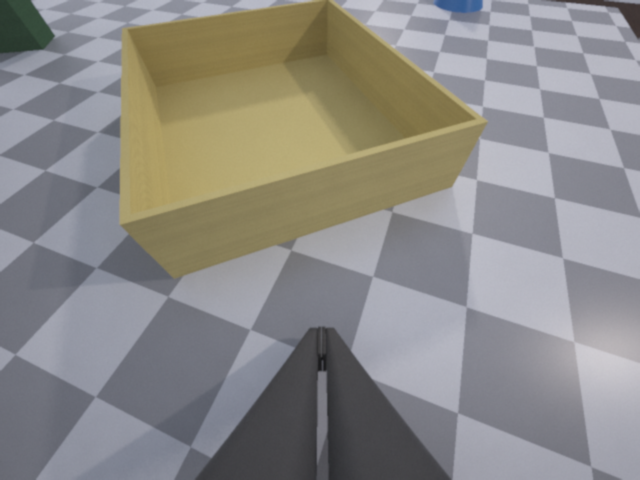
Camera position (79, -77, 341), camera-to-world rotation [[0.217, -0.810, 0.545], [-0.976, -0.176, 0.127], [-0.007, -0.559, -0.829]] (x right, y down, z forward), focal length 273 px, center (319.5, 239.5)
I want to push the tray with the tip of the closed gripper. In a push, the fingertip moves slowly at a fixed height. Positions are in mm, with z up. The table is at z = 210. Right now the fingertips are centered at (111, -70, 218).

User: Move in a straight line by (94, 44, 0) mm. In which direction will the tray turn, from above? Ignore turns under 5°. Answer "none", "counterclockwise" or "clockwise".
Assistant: none

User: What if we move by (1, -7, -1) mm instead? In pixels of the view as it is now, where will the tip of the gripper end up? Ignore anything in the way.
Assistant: (338, 336)
